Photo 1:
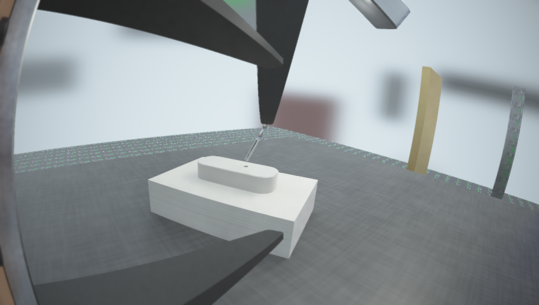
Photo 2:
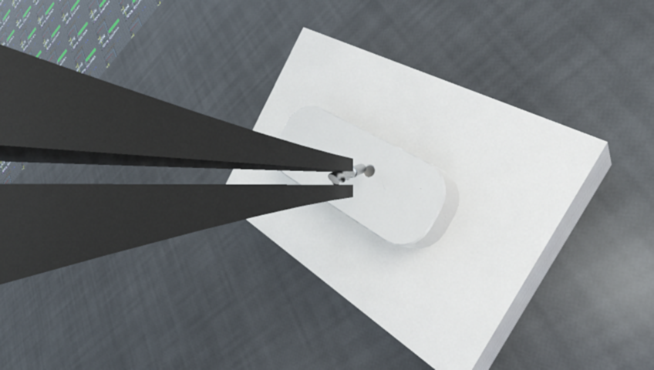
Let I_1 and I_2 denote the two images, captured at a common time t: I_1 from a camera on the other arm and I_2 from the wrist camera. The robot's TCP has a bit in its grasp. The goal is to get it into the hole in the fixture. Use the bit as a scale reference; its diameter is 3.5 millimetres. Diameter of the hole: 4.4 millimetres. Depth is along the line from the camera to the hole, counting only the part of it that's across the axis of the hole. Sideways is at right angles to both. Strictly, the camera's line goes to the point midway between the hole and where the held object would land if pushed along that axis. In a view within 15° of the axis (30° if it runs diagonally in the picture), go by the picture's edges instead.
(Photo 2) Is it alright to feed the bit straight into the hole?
No. Swing the bit's back end 5° toward the top of the picture and 26° to the far side, pivoting on its leading end. Then push it straight in.
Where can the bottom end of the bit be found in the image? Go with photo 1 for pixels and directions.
[246, 160]
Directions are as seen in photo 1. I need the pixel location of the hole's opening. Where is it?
[245, 166]
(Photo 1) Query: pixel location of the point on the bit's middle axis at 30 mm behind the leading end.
[261, 133]
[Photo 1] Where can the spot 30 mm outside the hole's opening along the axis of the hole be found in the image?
[247, 133]
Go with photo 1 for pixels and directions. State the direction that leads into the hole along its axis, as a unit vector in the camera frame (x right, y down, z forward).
[-0.08, 0.96, 0.26]
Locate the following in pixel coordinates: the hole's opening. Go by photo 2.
[368, 171]
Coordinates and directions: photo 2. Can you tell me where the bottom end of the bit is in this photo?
[361, 168]
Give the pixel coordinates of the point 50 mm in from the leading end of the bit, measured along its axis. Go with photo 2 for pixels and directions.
[335, 178]
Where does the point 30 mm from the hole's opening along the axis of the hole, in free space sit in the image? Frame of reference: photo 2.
[323, 152]
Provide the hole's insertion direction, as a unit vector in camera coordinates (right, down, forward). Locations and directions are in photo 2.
[0.54, 0.17, 0.82]
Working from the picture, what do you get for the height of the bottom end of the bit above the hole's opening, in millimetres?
6 mm
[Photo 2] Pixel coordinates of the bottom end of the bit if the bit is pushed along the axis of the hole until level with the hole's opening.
[369, 171]
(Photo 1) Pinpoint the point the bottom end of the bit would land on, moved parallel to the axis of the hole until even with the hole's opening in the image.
[245, 166]
